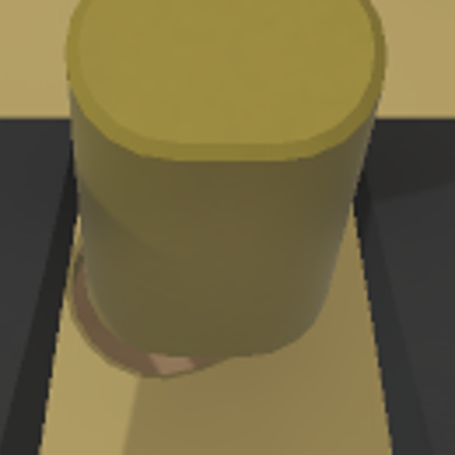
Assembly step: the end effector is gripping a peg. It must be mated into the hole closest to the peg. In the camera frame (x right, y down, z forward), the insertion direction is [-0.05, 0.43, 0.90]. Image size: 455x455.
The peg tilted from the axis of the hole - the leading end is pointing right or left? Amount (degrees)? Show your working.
Leading end at (207, 273)
30 mm back along its center line: (225, 66)
If it were straight, that would be at (239, 67)
The difference has a component of 14.4 px left
At about 25.83 px/mm, that's 14.4 / 25.83 = 0.6 mm
Its rear end leans asin(0.6 / 30) = 1° that way, so its leading end points right
Answer: Right, 1°
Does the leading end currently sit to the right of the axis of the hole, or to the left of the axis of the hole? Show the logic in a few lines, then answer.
Leading end at (207, 273), hole at (194, 269)
Gap along the axis ≈ 1.2 mm
Pushed straight in, it lands at (206, 279)
Its miss has a component of 13.2 px right
Scale that way ≈ 19.71 px/mm
Offset = 13.2 / 19.71 = 0.7 mm
Answer: Right
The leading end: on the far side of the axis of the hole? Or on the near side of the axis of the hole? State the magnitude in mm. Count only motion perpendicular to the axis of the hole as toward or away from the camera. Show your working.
Leading end at (207, 273), hole at (194, 269)
Gap along the axis ≈ 1.2 mm
Pushed straight in, it lands at (206, 279)
Its miss has a component of 8.3 px to the near side
Scale that way ≈ 19.3 px/mm
Offset = 8.3 / 19.3 = 0.4 mm
Answer: Near side, 0.4 mm
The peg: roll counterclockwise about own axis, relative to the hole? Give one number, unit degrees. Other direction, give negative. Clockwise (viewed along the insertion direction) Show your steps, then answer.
Across its leading end, its midline runs from (96, 272) to (317, 274)
Matched to the hole, that would run from (104, 314) to (308, 233)
So it's rolled about 23° clockwise
Answer: -23
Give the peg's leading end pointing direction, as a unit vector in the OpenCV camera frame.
[-0.03, 0.43, 0.90]
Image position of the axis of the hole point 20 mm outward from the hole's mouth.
(211, 145)
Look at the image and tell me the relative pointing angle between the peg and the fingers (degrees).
36°
